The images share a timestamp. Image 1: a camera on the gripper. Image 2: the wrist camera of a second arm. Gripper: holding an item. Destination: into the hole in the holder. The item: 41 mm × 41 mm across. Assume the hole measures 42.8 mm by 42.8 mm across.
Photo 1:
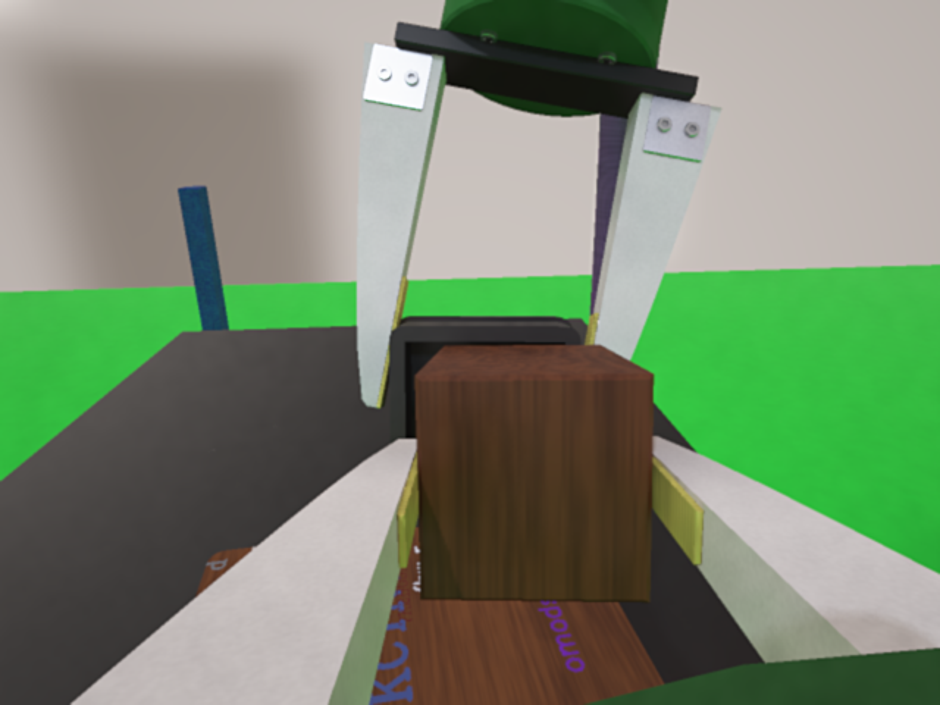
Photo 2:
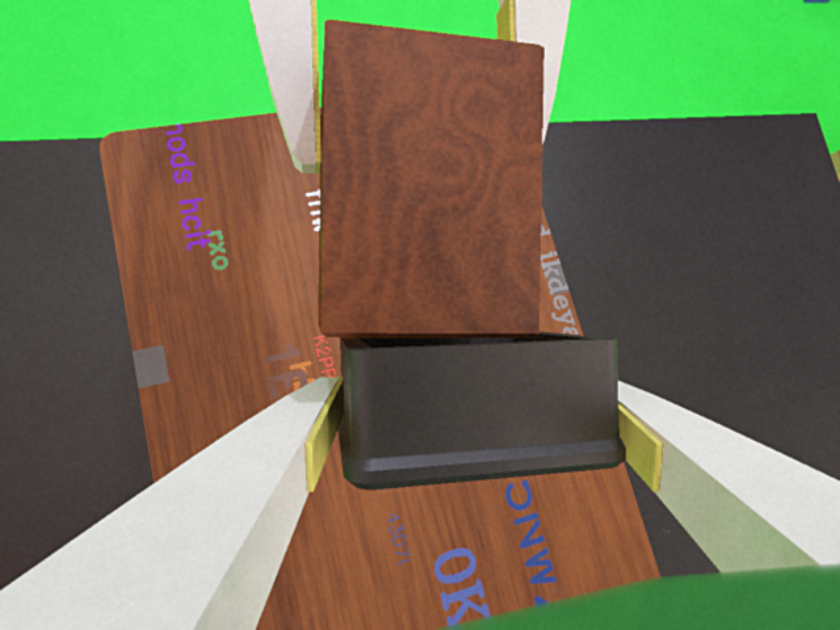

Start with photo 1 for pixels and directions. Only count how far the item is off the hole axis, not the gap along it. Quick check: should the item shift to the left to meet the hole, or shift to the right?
It should shift to the left.
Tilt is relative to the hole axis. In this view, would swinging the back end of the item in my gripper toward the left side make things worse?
Yes
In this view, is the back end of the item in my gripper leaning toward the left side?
Yes
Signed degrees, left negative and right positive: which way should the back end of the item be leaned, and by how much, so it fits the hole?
+2°
